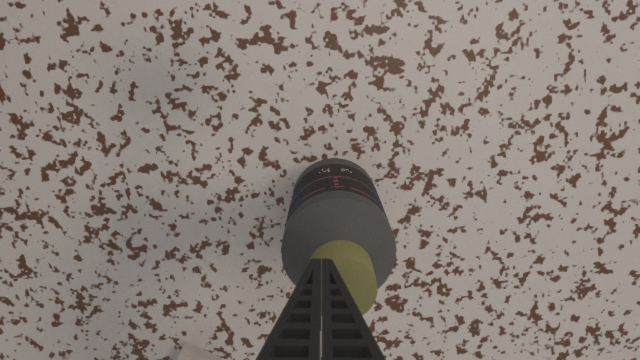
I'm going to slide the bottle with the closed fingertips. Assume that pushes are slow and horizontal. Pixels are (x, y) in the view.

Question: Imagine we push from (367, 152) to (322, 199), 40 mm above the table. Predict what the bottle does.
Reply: It slides along, and stays upright.
